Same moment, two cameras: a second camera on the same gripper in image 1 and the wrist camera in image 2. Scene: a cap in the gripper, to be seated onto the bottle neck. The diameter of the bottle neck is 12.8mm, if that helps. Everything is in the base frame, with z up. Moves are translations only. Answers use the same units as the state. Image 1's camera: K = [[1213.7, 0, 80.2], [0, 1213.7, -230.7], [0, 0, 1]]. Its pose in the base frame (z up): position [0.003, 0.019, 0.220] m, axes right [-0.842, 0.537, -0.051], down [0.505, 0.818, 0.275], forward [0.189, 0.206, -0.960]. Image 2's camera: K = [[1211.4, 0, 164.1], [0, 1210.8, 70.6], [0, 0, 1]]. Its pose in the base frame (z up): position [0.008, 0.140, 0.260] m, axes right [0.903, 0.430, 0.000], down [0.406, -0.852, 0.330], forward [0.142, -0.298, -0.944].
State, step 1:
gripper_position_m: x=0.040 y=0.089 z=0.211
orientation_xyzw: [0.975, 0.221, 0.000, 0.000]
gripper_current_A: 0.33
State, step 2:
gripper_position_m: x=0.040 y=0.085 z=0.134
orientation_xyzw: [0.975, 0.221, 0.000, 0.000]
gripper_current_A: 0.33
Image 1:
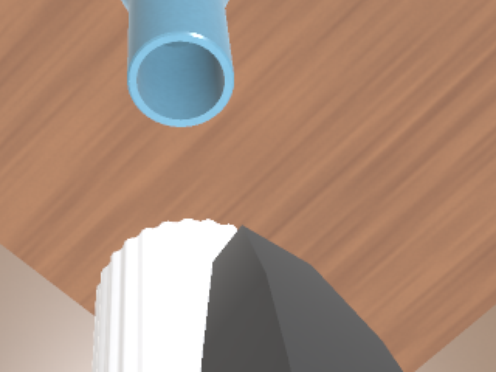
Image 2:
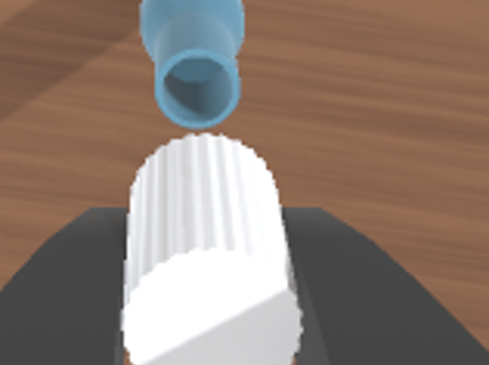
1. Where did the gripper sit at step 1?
x=0.040 y=0.089 z=0.211
